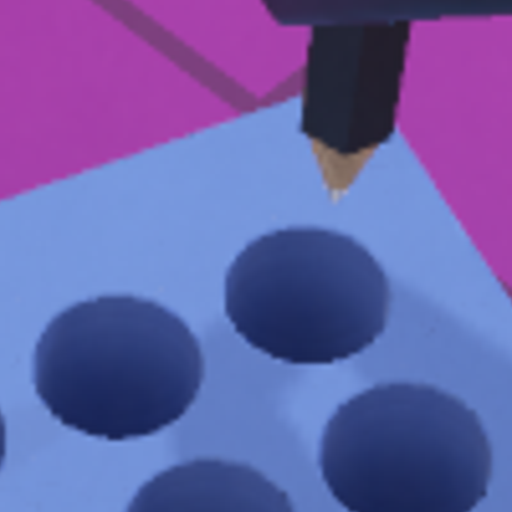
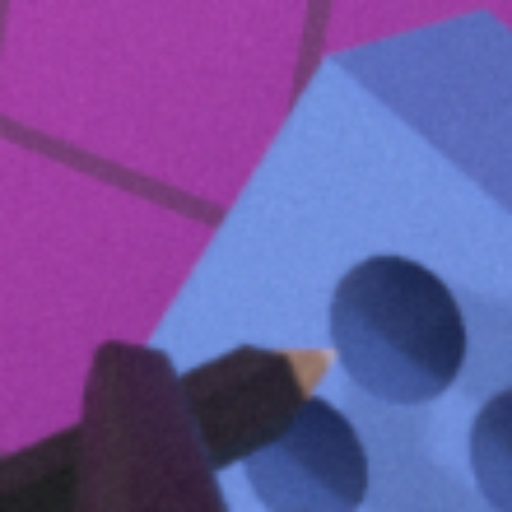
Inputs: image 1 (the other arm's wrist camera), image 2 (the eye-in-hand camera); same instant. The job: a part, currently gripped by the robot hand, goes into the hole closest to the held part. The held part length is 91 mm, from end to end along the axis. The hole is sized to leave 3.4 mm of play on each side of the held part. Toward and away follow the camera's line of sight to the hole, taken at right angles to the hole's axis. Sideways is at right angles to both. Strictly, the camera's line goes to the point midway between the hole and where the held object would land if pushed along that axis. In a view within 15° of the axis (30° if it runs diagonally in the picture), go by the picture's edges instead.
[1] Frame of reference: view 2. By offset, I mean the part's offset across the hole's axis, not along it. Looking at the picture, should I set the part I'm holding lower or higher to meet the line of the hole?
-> lower
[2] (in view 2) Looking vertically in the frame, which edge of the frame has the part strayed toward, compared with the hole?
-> The top edge
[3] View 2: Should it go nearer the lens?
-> No
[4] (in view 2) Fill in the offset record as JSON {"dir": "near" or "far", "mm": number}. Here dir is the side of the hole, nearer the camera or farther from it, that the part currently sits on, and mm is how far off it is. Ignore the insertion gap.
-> {"dir": "near", "mm": 1.7}
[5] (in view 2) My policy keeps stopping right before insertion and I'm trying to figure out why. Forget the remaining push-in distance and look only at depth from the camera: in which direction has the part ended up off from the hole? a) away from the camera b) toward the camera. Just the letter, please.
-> b
